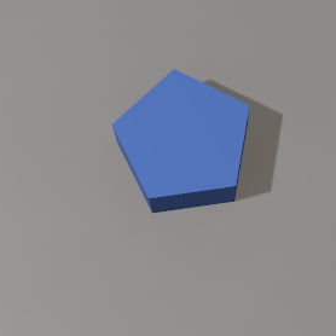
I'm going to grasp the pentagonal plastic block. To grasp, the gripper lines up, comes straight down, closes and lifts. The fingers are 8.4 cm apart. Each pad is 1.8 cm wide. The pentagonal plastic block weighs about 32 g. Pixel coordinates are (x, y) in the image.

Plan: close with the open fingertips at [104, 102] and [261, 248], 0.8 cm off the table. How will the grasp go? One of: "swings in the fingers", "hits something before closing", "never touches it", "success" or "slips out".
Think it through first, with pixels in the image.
Way in: clear.
The fingers overlap it by 1.2 cm from their tips.
Width at the pads: 4.8 cm
Once gripped, the pads press on it about 20° from head-on.
Weight: about 32 g
Center of mass: [184, 145], 0.9 cm horizontally from the middle of where it's gripped
The pads can hold that.
Answer: success
